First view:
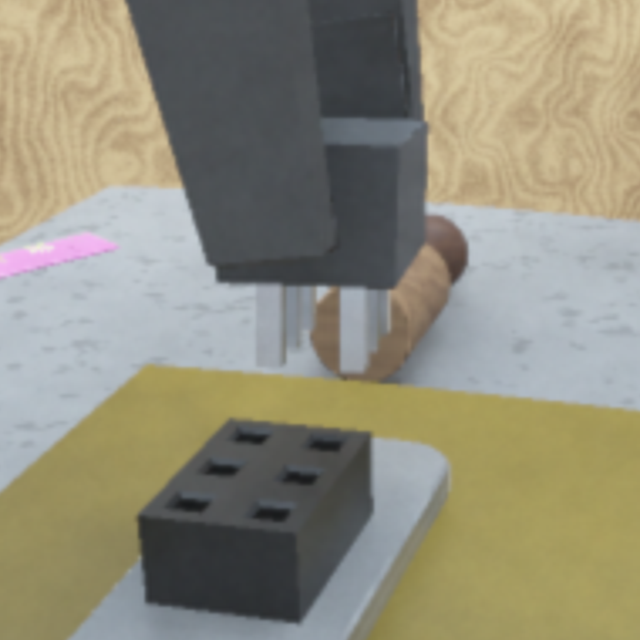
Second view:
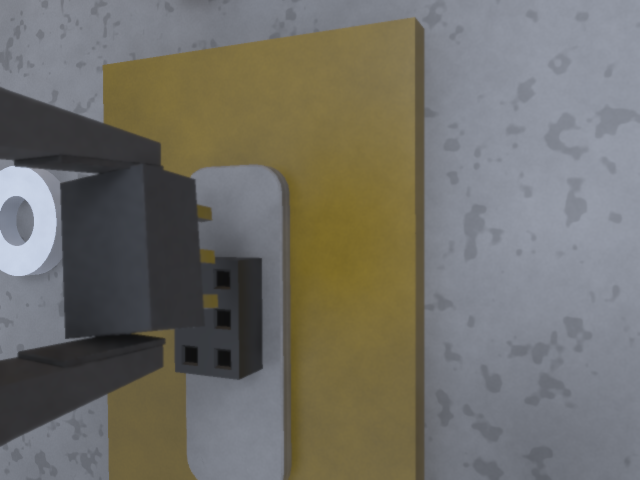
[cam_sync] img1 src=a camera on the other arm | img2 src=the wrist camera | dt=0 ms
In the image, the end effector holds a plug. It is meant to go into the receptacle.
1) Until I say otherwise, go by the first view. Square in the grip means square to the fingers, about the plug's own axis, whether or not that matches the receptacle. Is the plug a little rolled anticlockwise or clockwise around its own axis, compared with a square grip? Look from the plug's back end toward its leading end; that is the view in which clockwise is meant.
anticlockwise

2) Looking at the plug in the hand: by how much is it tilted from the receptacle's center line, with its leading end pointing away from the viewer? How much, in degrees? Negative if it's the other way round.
-6.0

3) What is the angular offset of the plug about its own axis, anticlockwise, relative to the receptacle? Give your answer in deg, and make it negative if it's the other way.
8.3

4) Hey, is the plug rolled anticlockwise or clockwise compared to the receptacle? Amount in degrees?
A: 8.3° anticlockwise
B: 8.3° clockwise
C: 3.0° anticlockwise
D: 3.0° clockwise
A

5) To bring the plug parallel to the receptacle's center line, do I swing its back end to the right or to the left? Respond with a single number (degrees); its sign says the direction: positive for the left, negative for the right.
2.3

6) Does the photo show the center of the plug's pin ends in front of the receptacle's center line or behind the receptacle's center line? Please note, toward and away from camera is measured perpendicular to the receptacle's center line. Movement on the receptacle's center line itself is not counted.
behind

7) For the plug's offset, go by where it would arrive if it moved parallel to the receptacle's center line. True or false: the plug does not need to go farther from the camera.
True
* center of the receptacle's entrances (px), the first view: [259, 470]
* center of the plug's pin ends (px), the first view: [326, 347]
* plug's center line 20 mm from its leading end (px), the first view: [328, 217]
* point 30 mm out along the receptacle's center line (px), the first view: [249, 273]
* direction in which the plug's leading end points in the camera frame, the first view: [-0.03, 0.89, 0.45]
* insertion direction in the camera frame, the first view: [0.00, 0.84, 0.54]
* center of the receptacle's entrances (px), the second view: [205, 317]
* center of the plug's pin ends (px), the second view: [191, 260]
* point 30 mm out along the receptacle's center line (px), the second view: [136, 335]
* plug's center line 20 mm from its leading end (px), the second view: [142, 256]
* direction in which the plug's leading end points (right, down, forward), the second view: [0.40, 0.09, 0.91]
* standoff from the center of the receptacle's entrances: 13 mm
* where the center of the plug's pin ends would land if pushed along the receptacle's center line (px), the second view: [217, 257]
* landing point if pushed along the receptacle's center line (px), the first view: [329, 425]

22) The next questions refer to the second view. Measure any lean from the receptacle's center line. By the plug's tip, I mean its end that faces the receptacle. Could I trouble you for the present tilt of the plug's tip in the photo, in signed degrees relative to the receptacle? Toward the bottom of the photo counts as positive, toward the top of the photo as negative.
+6.3°
